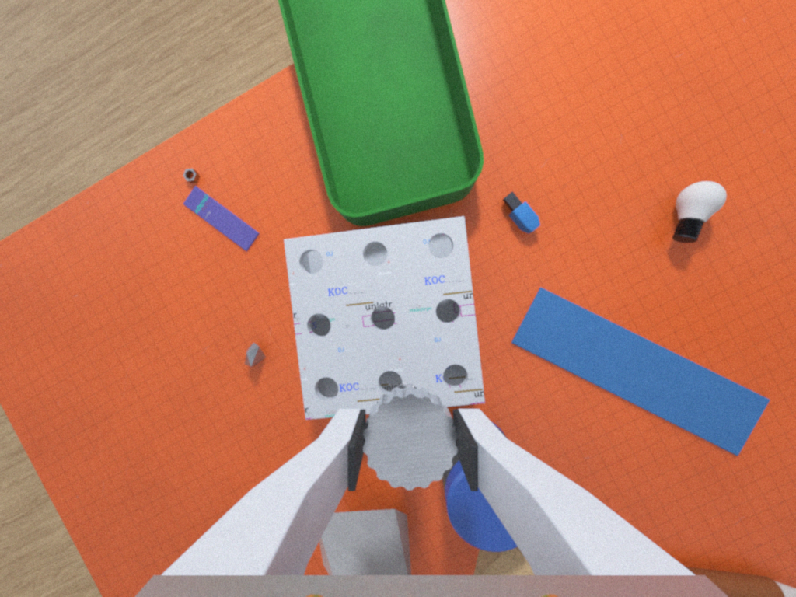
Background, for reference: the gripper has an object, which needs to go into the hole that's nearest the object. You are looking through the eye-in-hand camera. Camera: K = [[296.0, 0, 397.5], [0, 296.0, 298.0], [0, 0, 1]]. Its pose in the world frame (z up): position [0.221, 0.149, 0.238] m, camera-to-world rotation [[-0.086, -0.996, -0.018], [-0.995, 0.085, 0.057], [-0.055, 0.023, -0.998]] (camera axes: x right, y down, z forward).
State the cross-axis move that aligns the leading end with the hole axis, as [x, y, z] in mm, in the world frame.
[0.3, 11.7, 0.0]

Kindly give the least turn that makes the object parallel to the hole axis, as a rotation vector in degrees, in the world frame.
[-3, -1, 0]

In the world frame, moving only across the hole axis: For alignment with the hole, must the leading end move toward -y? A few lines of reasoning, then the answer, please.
Move to the right ≈ -11.4 mm, along [-0.25, -0.97, 0.00]
Move further from the camera ≈ 2.6 mm, along [-0.97, 0.25, 0.00]
y: -11.4 × -0.97 + 2.6 × 0.25 = 11.7 mm
Final answer: no

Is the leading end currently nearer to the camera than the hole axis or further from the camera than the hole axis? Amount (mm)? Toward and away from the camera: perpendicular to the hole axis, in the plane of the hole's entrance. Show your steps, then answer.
Leading end at (406, 395), hole at (390, 383)
Gap along the axis ≈ 25.9 mm
Pushed straight in, it lands at (407, 382)
Its miss has a component of 3.8 px nearer to the camera
Scale that way ≈ 1.46 px/mm
Offset = 3.8 / 1.46 = 2.6 mm
Final answer: 2.6 mm nearer

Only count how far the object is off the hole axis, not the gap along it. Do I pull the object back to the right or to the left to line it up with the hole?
left

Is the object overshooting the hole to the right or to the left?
right

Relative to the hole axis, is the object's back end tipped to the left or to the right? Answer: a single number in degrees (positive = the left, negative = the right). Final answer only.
-3
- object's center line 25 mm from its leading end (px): (407, 411)
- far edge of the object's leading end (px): (404, 407)
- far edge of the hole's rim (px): (388, 394)
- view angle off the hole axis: 18°
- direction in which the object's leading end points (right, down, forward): [0.00, 0.00, 1.00]
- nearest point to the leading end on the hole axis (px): (386, 396)
